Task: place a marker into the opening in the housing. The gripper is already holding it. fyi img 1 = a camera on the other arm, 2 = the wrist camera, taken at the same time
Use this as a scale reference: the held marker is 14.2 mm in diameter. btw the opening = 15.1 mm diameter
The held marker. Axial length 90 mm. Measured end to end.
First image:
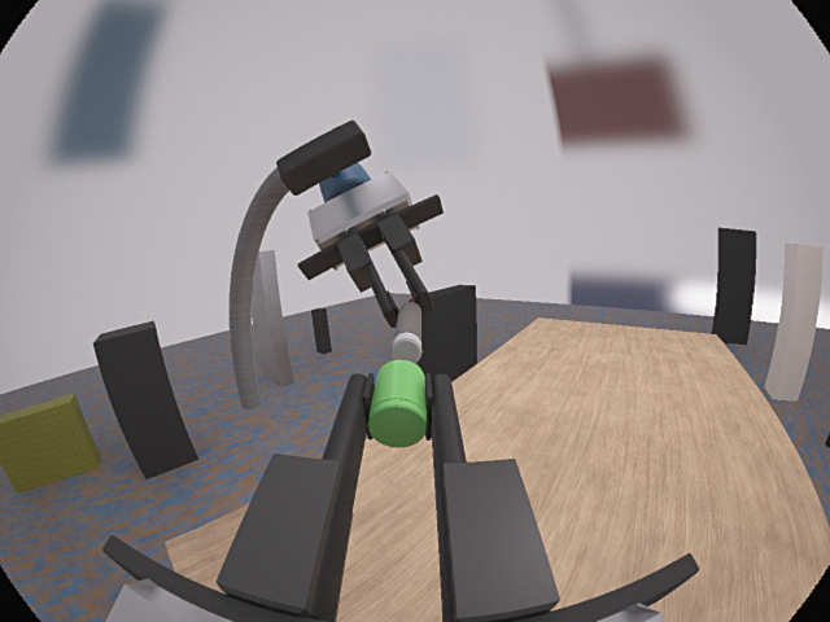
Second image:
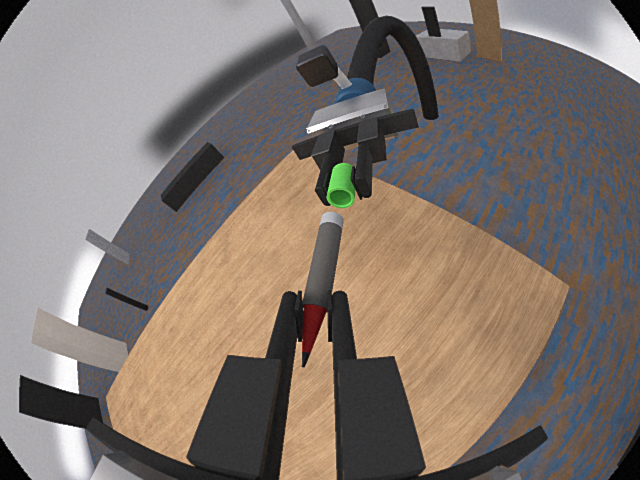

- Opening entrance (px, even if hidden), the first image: [400, 380]
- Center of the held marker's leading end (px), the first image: [406, 353]
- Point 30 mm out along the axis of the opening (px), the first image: [403, 347]
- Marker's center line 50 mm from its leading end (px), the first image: [409, 317]
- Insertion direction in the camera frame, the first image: [0.00, 0.33, -0.94]
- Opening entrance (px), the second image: [340, 198]
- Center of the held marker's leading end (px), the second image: [332, 218]
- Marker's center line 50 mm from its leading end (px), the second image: [318, 291]
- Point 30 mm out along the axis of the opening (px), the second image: [334, 232]
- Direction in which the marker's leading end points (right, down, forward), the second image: [0.18, -0.82, 0.55]
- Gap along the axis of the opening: 19.8 mm
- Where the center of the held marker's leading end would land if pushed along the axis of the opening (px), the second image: [336, 196]
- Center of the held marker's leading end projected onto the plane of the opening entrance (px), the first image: [405, 375]
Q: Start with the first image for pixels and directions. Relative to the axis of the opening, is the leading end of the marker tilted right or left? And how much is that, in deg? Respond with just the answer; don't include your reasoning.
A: Left, 1 degree
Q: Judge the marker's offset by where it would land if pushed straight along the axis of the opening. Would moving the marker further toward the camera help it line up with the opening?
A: No
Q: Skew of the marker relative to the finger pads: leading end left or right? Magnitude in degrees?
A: Left, 10 degrees
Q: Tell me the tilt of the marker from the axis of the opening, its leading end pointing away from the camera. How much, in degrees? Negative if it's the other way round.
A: -1
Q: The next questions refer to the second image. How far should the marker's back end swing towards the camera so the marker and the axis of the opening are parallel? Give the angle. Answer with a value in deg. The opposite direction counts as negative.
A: 2
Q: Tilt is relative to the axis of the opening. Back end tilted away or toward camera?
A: away
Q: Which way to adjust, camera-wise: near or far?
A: Far.
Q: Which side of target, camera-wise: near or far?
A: Near.
